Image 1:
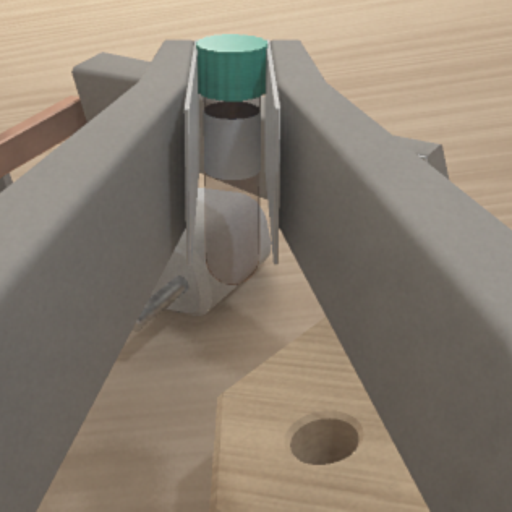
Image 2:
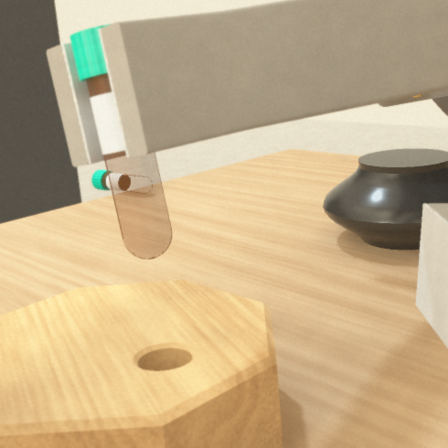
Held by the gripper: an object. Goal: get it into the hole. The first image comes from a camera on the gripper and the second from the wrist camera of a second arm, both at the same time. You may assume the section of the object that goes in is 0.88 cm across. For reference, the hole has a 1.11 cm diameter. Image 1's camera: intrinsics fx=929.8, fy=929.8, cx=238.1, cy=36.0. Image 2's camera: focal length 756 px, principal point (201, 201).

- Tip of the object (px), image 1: (232, 281)
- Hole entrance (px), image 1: (323, 436)
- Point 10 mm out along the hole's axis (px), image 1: (314, 382)
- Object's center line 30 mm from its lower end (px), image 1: (232, 104)
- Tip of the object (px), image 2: (152, 258)
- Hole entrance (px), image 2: (164, 356)
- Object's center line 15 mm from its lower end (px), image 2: (133, 174)
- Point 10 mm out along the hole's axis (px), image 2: (159, 309)
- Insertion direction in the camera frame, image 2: [0.09, 0.97, 0.24]
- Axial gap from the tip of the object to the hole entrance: 2.49 cm
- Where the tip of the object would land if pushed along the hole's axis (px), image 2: (167, 387)
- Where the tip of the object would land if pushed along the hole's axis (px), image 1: (258, 413)
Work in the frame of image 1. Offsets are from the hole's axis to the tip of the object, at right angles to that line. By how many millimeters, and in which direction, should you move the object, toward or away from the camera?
9.0 mm toward the camera
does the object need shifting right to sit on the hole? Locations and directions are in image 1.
yes
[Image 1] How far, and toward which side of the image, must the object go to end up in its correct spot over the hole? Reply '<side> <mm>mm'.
right 9.8mm
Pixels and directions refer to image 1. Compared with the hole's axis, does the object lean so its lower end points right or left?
Left
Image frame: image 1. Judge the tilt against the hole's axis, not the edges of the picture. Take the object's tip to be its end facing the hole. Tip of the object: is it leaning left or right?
Left.
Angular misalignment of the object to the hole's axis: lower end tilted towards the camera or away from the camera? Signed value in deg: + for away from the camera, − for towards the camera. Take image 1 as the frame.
1
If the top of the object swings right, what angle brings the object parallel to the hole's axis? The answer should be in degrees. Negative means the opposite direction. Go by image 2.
6
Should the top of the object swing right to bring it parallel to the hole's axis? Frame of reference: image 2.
Yes
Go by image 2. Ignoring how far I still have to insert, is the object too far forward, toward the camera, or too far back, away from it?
It's too far forward.
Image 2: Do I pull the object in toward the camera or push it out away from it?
Push it out away from the camera, 13.3 mm.
